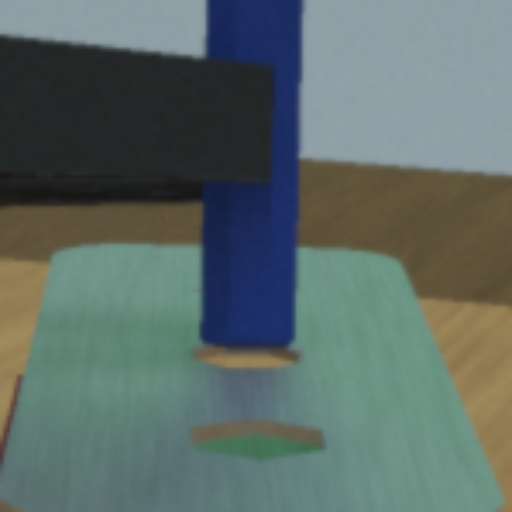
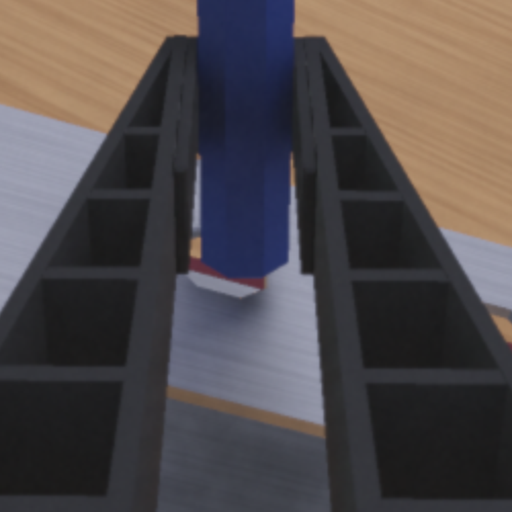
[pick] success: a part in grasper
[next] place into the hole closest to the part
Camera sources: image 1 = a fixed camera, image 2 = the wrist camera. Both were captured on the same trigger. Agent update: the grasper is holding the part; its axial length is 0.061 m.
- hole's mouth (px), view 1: (247, 353)
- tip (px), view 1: (247, 345)
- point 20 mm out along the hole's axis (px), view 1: (250, 204)
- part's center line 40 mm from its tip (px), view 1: (253, 38)
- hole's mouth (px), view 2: (220, 260)
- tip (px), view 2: (244, 256)
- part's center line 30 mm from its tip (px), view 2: (245, 73)
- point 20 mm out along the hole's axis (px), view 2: (262, 148)
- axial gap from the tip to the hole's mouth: 1.9 mm
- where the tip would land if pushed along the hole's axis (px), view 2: (240, 266)
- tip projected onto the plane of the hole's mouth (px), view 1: (246, 359)
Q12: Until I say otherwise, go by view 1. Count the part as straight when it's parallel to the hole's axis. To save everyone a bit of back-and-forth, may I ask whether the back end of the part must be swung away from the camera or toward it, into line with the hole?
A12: Toward
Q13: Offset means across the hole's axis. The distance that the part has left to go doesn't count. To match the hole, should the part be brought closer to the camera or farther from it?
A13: Farther
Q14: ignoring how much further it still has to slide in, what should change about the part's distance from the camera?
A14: make it farther
